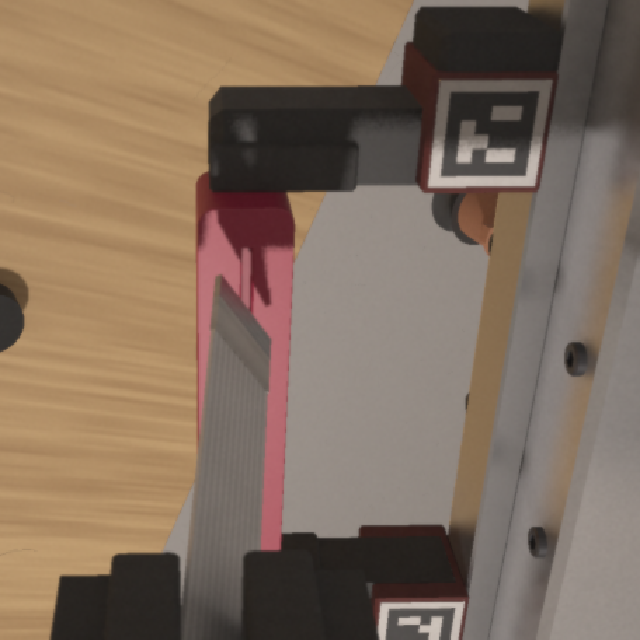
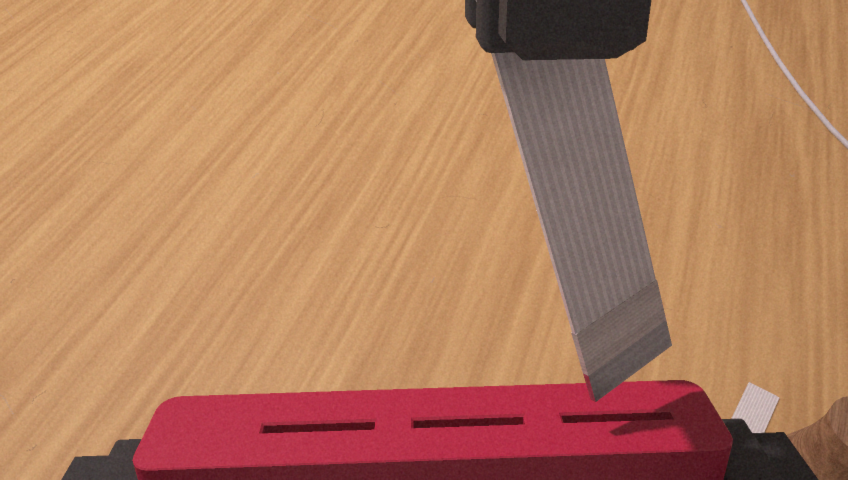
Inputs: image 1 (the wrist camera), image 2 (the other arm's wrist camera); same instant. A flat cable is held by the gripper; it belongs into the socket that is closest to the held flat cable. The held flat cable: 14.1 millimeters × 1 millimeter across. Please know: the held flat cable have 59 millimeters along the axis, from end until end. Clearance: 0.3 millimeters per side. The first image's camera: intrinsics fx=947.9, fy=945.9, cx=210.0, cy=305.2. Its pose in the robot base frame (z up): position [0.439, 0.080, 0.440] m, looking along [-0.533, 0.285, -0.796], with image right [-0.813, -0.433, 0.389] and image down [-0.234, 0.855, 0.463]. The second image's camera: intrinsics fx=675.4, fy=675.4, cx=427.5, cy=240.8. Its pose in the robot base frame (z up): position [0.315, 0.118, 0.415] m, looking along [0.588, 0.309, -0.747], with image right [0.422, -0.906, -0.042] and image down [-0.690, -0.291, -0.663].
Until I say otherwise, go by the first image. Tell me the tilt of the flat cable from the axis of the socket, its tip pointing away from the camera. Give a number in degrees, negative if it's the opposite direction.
-17
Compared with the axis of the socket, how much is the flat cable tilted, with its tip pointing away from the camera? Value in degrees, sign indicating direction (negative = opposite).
-17
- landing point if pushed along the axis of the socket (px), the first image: (241, 287)
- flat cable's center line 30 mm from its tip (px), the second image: (576, 155)
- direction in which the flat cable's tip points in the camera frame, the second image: [0.32, 0.88, 0.35]
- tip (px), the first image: (244, 308)
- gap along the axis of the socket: 6.6 mm
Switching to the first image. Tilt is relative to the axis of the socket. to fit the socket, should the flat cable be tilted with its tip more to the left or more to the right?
left
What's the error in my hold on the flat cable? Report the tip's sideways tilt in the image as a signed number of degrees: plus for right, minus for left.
8°
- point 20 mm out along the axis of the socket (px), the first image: (256, 367)
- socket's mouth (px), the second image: (617, 415)
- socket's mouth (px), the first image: (246, 295)
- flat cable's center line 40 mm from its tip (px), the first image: (224, 570)
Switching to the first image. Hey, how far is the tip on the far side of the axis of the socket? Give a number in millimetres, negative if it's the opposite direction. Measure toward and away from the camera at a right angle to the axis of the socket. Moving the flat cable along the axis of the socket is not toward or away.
-1.5
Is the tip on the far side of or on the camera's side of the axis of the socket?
camera's side
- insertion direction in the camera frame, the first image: [-0.03, -0.46, 0.89]
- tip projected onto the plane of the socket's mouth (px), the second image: (626, 411)
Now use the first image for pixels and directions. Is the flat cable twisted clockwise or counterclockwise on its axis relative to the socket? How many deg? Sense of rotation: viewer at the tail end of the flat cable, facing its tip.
counterclockwise, 30°
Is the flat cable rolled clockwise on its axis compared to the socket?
no
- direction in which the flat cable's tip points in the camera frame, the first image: [0.08, -0.71, 0.70]
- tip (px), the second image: (632, 371)
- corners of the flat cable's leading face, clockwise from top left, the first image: (215, 276), (221, 273), (271, 338), (265, 340)
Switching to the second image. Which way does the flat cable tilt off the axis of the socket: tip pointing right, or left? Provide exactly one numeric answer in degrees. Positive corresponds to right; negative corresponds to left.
18
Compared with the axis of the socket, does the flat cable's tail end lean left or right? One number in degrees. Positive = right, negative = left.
-18
